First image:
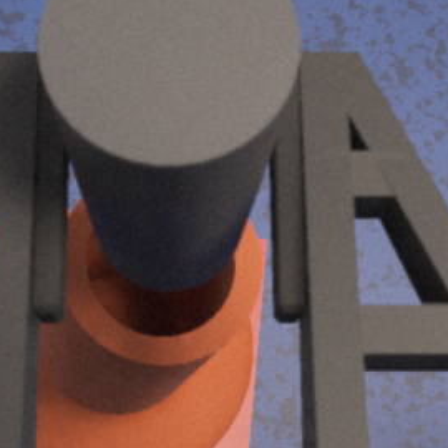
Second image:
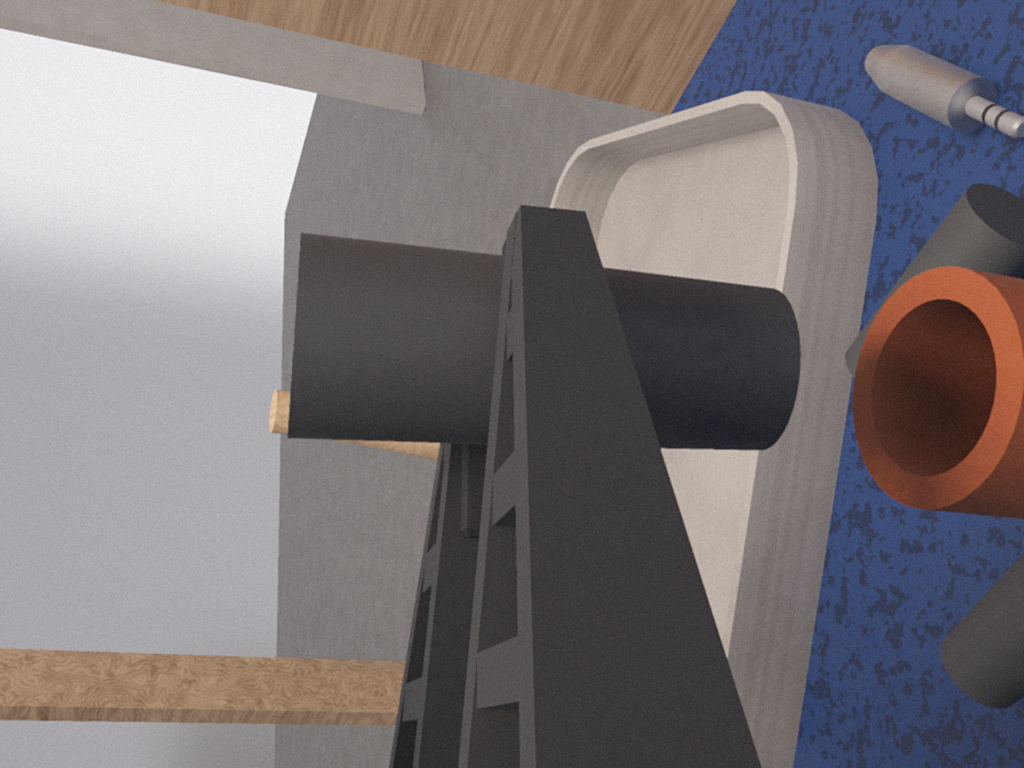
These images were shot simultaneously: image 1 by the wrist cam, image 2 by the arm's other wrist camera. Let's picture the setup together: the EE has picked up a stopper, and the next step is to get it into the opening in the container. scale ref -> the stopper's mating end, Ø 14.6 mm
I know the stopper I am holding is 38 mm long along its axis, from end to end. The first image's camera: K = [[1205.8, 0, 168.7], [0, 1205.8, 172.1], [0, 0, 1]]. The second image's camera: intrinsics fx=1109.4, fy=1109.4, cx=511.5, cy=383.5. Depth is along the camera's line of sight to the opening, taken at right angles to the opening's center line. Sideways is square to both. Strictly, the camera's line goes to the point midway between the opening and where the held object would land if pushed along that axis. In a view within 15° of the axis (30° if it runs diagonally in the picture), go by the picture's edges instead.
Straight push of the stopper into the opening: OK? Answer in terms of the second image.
Not yet. Swing the stopper's tail end 4° up in the image and 8° closer to the camera, pivoting on its tip. Shift the stopper 2 mm closer to the camera. Then push it straight in.
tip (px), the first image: (169, 217)
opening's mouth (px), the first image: (161, 262)
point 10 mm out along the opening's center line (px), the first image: (176, 235)
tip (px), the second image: (763, 369)
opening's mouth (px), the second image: (929, 387)
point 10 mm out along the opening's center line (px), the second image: (831, 373)
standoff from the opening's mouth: 15 mm
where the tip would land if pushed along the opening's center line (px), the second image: (916, 390)
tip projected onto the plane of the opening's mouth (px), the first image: (145, 260)

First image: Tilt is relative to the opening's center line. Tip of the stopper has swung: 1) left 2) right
2

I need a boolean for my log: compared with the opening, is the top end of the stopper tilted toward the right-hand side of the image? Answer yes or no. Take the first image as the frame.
no

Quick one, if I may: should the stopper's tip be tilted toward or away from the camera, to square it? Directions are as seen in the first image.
Toward
